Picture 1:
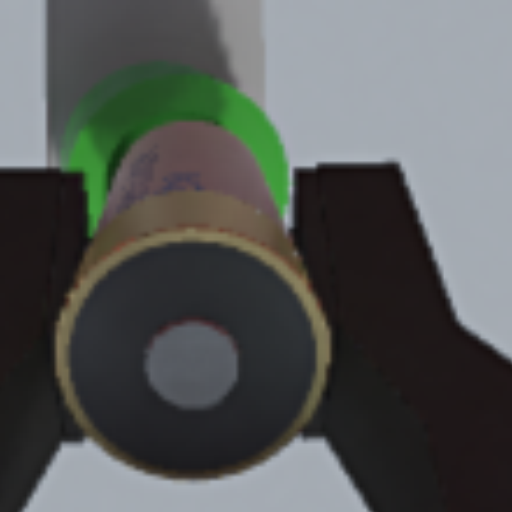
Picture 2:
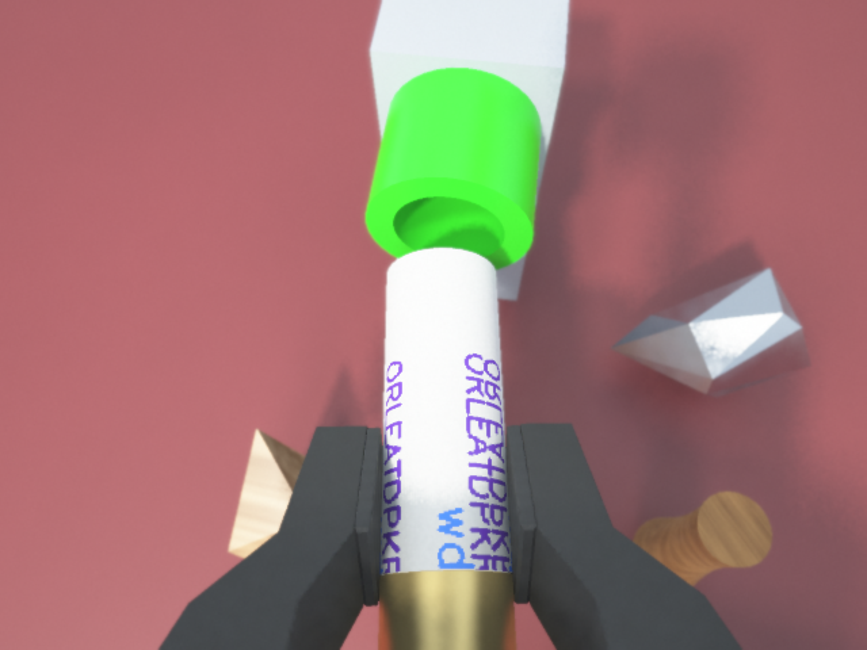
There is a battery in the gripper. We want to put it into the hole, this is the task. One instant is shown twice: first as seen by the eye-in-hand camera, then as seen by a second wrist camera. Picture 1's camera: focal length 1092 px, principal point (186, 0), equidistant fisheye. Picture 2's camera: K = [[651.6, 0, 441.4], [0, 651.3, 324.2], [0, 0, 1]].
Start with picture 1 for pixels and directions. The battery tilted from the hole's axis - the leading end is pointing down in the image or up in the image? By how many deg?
Down, 1°
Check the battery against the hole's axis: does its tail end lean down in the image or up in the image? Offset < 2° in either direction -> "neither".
neither
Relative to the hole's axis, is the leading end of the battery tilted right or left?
Right
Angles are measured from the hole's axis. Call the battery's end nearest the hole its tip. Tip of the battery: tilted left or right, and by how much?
Right by 8°
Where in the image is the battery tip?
(189, 195)
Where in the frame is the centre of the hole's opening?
(179, 186)
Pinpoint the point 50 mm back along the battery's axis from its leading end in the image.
(191, 291)
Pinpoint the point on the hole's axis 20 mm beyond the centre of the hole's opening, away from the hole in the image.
(200, 214)
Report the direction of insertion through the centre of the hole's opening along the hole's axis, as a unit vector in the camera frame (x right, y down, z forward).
[-0.14, -0.02, 0.99]
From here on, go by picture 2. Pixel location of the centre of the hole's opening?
(448, 231)
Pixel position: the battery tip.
(441, 275)
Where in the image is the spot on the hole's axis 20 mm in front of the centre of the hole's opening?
(435, 320)
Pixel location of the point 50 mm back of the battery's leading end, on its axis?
(445, 546)
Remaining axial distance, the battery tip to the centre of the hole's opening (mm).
9.8 mm
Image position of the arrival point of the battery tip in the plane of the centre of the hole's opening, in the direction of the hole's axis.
(447, 233)
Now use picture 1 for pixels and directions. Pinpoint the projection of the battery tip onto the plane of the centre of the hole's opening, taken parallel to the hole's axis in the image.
(180, 182)
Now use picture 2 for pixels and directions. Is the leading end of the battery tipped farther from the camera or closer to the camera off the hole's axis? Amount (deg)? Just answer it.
0°
